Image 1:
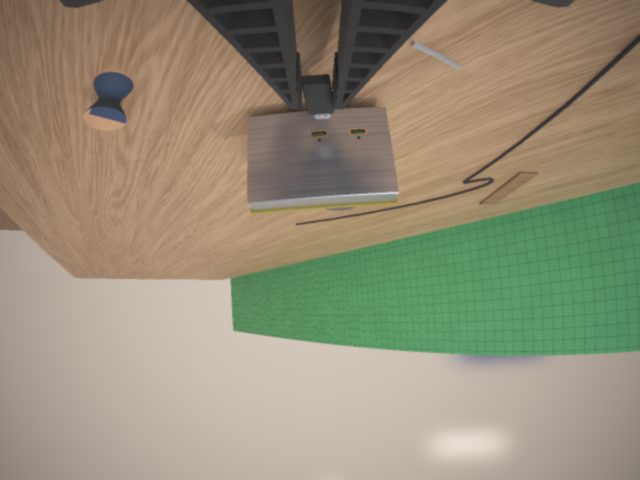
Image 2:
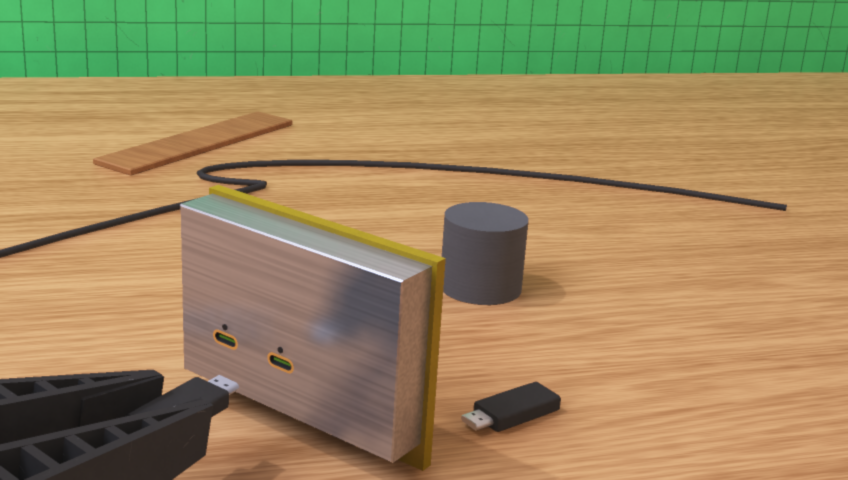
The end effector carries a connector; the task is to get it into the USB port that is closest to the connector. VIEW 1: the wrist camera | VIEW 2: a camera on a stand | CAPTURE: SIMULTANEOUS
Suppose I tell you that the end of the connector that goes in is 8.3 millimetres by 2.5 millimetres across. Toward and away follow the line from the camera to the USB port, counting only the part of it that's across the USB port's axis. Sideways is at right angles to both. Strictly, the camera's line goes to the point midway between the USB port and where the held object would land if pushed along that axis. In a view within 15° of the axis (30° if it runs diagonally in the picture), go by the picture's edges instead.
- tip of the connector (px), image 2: (228, 382)

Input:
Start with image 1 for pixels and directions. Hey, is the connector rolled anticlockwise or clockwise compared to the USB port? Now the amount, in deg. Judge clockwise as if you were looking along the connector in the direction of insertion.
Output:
3 degrees clockwise
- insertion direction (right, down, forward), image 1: [0.05, 0.13, 0.99]
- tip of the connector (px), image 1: (322, 116)

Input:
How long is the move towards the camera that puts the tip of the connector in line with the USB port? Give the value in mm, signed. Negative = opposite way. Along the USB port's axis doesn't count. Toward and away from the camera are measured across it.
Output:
-0.2
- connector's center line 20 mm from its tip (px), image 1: (318, 96)
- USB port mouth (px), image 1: (319, 133)
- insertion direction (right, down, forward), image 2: [0.58, -0.27, 0.77]
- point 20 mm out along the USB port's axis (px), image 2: (233, 387)

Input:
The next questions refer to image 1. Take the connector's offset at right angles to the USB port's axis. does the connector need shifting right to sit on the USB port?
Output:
no

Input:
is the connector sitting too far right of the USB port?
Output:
yes
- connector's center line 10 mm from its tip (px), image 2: (205, 395)
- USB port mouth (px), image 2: (280, 362)
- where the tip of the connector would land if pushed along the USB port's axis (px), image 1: (323, 133)
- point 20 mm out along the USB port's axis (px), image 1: (317, 116)

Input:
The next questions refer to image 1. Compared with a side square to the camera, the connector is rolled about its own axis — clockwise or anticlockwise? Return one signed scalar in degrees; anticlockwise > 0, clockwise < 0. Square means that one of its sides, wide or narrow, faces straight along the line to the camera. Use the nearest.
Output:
-9
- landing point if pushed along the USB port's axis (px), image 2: (273, 359)
